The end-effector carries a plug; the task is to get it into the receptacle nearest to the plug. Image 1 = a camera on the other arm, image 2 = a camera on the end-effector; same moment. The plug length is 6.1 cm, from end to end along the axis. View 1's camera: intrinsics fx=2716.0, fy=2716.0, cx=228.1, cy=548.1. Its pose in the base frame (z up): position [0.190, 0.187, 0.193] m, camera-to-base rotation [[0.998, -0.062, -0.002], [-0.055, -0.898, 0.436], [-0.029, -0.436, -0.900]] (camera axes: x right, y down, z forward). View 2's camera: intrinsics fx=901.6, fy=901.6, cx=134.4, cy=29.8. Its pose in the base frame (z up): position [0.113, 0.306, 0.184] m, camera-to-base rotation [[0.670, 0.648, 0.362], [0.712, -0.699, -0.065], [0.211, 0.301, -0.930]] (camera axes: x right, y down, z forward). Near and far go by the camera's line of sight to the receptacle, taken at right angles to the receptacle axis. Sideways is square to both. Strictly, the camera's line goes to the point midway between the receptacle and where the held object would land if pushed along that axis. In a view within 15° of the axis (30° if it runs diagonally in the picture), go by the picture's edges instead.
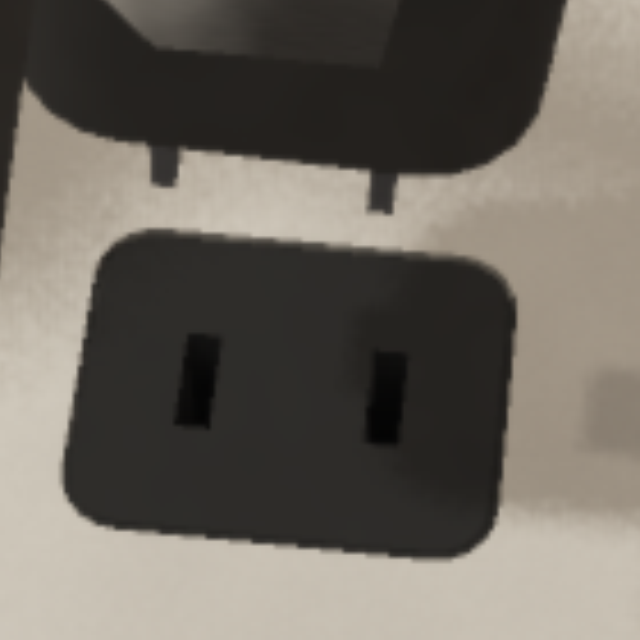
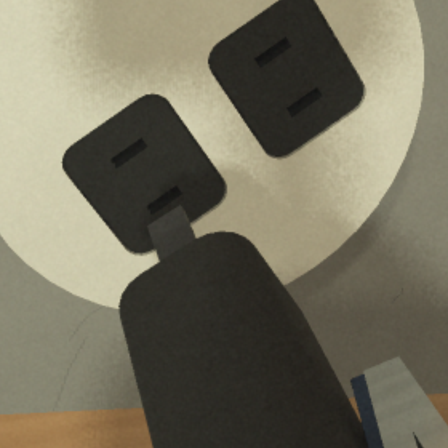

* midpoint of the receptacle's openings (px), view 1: (291, 389)
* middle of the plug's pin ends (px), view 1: (277, 156)
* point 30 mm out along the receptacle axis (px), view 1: (287, 133)
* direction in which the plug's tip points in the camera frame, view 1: [-0.02, 0.37, 0.93]
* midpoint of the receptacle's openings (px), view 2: (146, 177)
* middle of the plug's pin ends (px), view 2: (185, 242)
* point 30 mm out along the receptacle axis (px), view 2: (189, 262)
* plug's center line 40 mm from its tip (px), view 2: (262, 437)
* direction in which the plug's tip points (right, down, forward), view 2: [-0.18, -0.38, 0.91]
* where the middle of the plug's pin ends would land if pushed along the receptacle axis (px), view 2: (149, 171)
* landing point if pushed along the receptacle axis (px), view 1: (282, 375)
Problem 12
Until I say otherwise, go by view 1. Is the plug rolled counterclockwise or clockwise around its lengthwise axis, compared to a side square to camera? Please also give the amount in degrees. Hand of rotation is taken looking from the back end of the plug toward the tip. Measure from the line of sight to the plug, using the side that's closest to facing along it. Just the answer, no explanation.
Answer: clockwise, 3 deg
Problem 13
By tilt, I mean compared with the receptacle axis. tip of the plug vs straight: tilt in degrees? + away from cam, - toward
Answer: +4°
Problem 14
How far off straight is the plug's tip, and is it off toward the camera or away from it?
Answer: 4°, away from the camera
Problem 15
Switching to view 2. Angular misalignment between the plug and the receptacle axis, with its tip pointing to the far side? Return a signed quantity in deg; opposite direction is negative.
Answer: -4
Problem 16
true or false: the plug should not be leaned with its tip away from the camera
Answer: false
